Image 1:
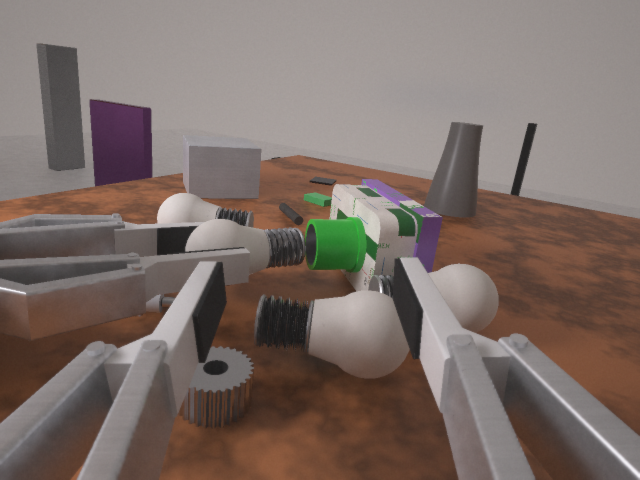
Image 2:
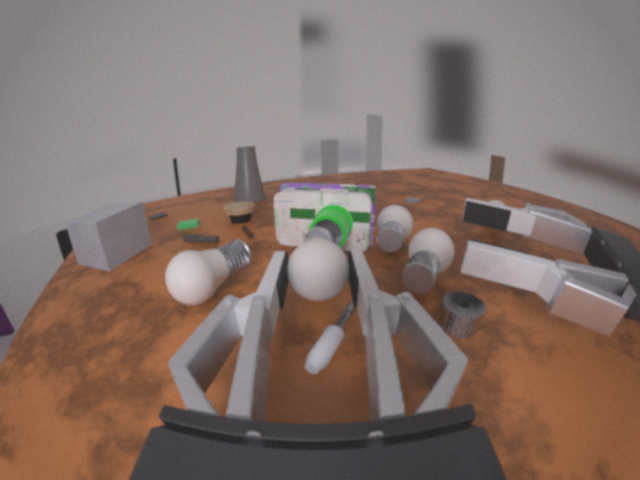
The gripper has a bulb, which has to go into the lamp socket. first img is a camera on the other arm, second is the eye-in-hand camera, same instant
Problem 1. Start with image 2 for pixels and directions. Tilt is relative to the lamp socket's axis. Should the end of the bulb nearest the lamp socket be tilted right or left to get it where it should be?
right

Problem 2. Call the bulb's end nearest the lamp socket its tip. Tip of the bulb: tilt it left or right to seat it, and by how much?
Right by 14°

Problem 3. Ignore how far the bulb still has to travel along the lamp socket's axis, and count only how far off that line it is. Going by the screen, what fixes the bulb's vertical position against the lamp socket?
Bring it higher

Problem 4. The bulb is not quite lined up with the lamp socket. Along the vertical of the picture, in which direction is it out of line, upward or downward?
Downward

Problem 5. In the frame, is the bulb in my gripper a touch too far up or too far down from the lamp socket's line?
down

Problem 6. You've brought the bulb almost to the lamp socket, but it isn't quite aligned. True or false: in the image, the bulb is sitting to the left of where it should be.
True
